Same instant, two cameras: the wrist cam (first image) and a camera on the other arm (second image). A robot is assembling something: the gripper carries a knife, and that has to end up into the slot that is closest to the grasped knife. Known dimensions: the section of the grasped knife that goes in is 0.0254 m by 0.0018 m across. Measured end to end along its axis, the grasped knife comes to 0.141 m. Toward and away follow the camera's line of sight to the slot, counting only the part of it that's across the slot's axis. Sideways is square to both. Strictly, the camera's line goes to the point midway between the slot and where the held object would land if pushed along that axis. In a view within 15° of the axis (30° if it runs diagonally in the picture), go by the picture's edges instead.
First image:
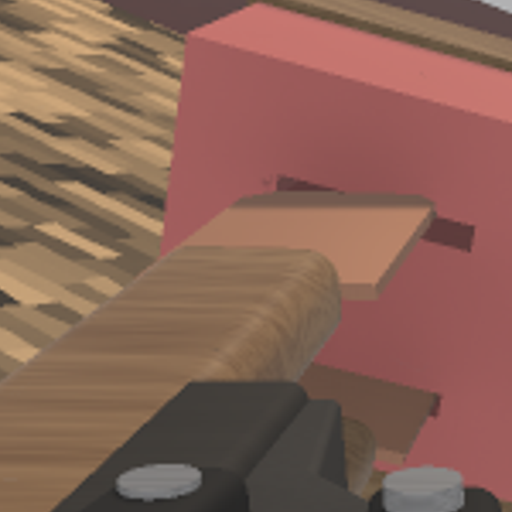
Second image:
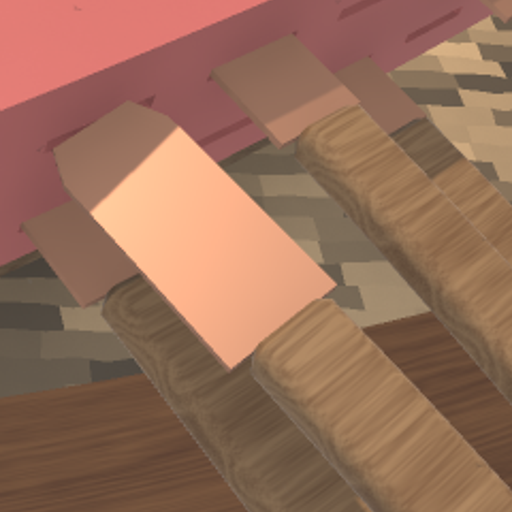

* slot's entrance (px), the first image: (375, 213)
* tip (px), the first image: (350, 195)
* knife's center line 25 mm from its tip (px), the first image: (313, 232)
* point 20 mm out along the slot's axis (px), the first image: (342, 250)
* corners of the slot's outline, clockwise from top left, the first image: (278, 174), (475, 226), (470, 252), (274, 200)
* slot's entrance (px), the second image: (101, 123)
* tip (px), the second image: (90, 125)
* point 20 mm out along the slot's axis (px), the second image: (163, 196)
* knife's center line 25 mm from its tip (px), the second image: (175, 213)
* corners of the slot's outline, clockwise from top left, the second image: (47, 141), (156, 94), (151, 107), (43, 154)
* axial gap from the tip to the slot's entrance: 0.6 mm
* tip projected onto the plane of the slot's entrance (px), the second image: (89, 123)
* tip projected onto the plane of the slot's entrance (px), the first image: (351, 194)
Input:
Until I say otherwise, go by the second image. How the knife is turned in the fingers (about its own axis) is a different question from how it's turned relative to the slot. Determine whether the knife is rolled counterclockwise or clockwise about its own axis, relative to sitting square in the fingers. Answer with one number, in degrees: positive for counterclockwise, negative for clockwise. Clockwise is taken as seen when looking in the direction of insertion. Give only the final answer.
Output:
-1
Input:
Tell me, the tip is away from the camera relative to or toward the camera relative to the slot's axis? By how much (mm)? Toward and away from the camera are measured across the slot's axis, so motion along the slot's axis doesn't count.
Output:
3.6 mm toward
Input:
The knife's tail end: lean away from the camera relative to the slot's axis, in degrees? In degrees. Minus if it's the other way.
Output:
-1
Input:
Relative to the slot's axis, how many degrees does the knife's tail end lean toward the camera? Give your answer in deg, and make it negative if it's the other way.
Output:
1
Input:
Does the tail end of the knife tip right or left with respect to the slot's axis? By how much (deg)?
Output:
3° right
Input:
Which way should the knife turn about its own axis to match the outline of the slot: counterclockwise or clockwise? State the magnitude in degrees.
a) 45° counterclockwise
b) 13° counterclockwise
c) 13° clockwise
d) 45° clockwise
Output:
c
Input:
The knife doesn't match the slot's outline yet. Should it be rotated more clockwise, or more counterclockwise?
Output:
It should be rotated more clockwise.
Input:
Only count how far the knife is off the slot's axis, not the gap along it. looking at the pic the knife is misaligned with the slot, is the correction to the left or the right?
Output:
to the right
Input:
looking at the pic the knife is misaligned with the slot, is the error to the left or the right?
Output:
to the left
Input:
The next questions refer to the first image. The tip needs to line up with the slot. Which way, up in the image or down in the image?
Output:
down
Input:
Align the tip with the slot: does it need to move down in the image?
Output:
yes
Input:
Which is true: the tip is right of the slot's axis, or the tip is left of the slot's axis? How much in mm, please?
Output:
3.0 mm left
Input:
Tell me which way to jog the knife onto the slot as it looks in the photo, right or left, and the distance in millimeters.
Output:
Right, 3.0 millimeters
